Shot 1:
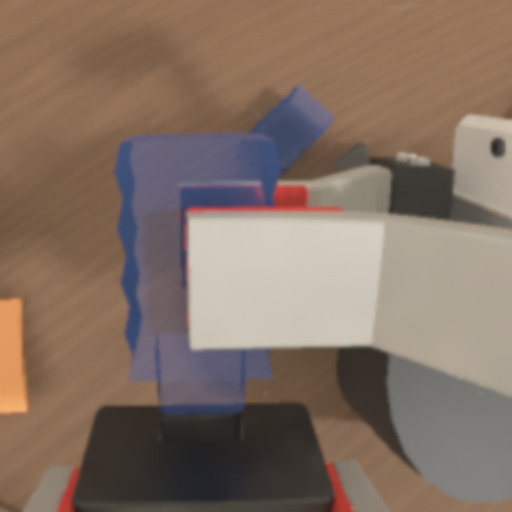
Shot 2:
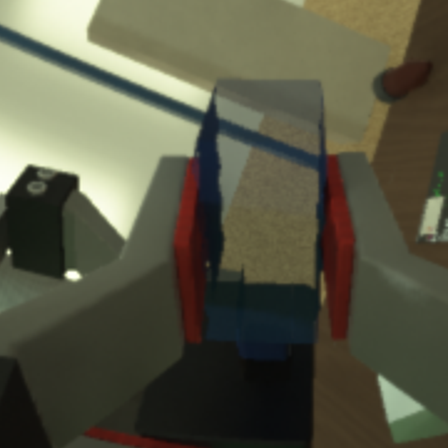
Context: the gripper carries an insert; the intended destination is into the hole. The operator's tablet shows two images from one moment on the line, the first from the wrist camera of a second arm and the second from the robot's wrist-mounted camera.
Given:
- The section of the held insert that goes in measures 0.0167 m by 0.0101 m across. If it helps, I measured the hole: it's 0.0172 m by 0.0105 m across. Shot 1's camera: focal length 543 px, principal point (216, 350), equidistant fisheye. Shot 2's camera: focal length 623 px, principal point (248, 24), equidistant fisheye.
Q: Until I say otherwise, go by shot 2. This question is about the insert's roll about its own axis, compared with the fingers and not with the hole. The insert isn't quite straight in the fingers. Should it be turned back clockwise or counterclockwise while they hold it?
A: It should be turned back counterclockwise, 4 degrees.
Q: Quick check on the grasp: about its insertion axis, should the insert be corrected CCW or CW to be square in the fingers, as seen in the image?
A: CCW
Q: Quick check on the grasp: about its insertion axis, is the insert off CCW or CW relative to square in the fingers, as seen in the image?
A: CW
